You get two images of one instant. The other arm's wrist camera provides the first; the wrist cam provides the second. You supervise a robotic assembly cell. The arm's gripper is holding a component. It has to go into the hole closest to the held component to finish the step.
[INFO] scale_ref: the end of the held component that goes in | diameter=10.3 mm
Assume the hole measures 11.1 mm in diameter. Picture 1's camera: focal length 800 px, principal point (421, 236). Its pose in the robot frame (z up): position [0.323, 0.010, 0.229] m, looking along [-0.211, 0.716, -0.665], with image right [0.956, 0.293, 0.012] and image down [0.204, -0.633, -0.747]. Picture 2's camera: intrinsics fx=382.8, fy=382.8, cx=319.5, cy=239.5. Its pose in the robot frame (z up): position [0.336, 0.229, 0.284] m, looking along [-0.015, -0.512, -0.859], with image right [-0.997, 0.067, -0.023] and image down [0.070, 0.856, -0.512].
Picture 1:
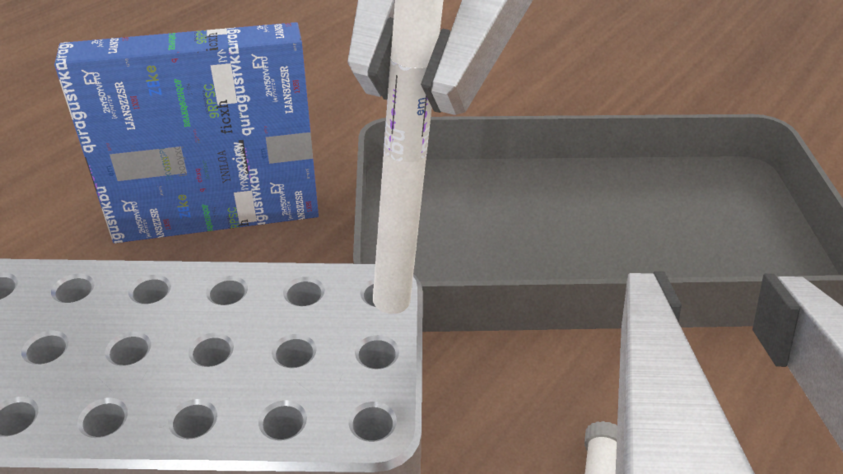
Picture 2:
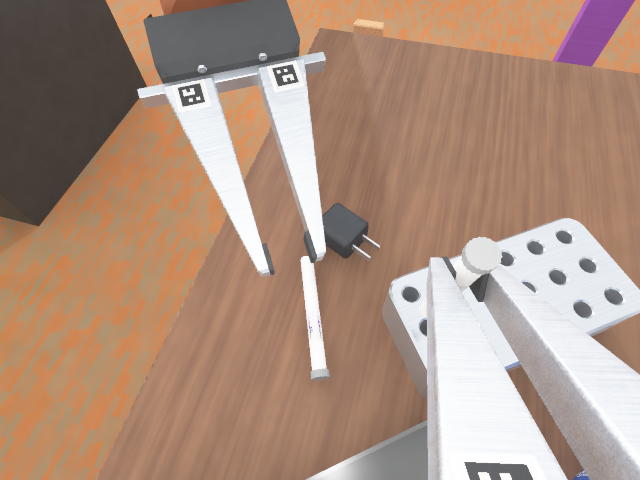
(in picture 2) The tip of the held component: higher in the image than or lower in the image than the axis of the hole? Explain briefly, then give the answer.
Tip at (427, 309), hole at (428, 327)
Gap along the axis ≈ 25.6 mm
Pushed straight in, it lands at (419, 323)
Its miss has a component of 3.5 px toward the top of the picture
Scale that way ≈ 1.53 px/mm
Offset = 3.5 / 1.53 = 2.3 mm
=> Higher

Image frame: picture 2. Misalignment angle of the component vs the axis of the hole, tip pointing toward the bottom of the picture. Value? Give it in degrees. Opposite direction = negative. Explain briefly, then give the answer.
Tip at (427, 309)
50 mm back along its center line: (450, 286)
If it were straight, that would be at (451, 272)
The difference has a component of 14.6 px toward the bottom of the picture
At about 1.98 px/mm, that's 14.6 / 1.98 = 7.4 mm
Its tail end leans asin(7.4 / 50) = 9° that way, so its tip points toward the top of the picture
=> -9
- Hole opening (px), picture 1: (377, 351)
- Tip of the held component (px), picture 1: (391, 302)
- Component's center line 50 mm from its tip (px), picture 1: (406, 140)
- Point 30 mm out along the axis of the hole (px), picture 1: (374, 280)
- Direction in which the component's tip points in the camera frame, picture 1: [-0.09, 0.82, 0.56]
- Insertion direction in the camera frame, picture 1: [-0.01, 0.75, 0.67]
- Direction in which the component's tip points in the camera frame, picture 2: [0.05, 0.38, 0.92]
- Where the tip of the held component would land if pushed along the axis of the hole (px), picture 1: (392, 363)

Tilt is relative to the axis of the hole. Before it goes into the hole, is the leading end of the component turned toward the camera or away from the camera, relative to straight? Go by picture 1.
toward

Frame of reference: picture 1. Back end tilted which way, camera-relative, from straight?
Away from the camera.
